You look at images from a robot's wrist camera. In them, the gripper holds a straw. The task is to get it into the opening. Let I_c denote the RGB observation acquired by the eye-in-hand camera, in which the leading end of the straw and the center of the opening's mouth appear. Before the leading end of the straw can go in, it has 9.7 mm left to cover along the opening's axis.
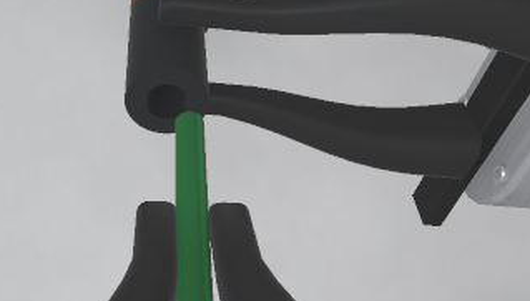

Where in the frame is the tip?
(189, 122)
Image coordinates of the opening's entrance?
(167, 102)
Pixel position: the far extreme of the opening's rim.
(167, 118)
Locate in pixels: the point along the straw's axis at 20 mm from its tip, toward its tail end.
(191, 199)
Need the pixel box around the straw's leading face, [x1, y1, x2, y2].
[175, 111, 203, 133]
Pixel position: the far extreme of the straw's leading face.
(189, 133)
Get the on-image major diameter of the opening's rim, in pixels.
44
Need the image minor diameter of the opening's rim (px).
34
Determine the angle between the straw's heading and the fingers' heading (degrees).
23
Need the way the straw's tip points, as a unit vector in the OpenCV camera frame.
[0.00, -0.72, 0.69]
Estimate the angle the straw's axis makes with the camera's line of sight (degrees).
41
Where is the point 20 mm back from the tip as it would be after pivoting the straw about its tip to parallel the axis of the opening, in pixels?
(192, 199)
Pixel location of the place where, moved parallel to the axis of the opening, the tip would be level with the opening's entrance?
(188, 91)
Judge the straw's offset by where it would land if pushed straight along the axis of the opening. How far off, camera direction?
2.7 mm too close to the camera.
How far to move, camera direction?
2.7 mm away from the camera.
